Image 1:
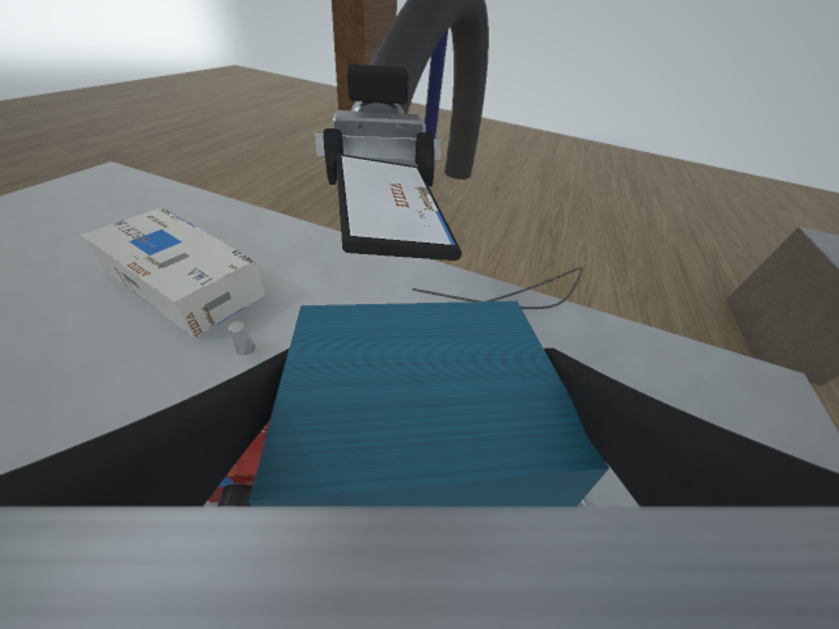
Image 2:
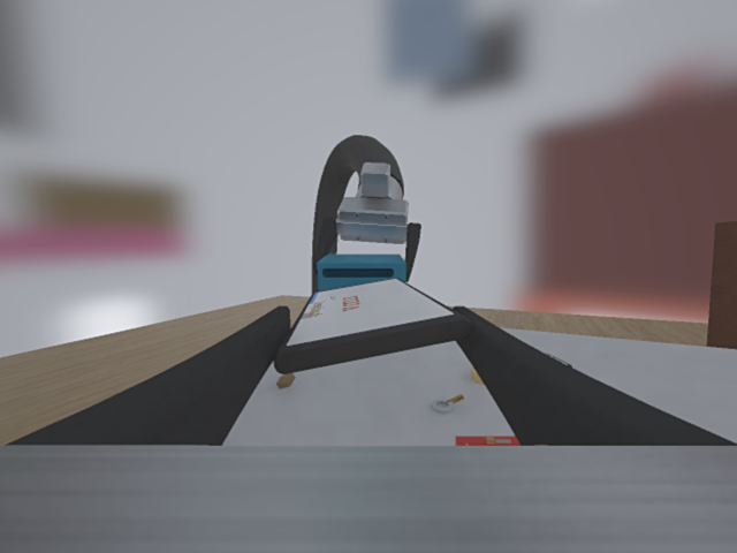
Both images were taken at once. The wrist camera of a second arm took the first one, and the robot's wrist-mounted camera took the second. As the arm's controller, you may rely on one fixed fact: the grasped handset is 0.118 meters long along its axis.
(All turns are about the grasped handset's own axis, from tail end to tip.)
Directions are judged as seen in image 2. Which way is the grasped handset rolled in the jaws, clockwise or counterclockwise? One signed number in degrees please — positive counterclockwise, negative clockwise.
9.3
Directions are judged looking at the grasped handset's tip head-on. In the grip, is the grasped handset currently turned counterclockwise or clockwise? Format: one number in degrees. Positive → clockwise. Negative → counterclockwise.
9.3
